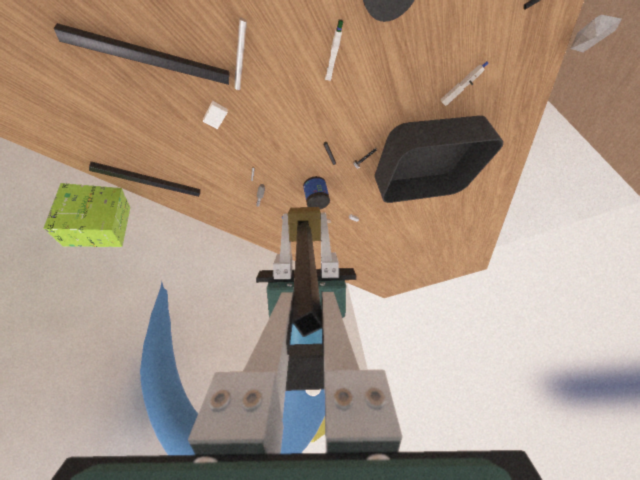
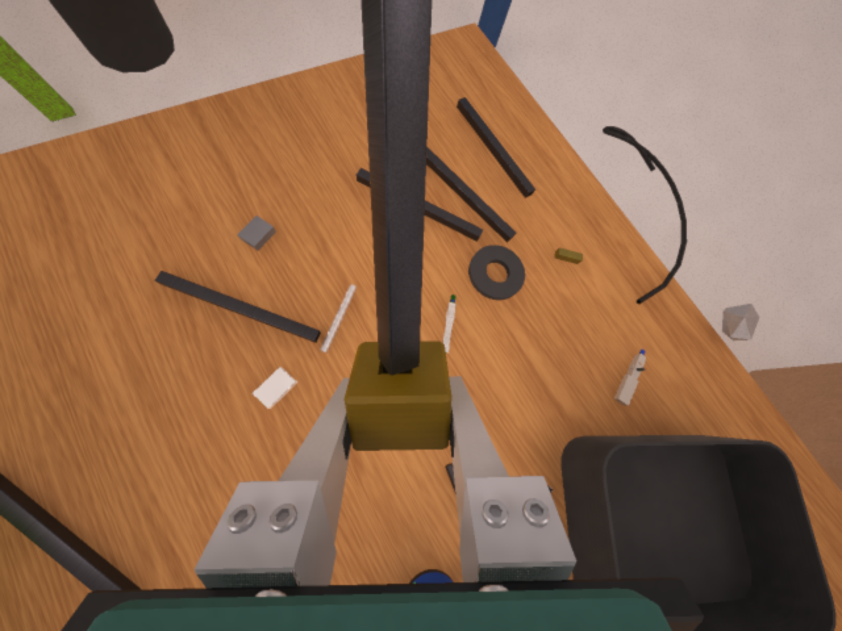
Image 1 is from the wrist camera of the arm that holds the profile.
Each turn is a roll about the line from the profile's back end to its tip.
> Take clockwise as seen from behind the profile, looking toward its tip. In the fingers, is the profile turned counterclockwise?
Yes
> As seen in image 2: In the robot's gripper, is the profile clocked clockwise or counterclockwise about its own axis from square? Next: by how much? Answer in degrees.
28° counterclockwise
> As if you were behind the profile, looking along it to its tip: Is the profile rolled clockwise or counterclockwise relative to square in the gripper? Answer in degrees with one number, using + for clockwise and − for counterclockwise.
-28
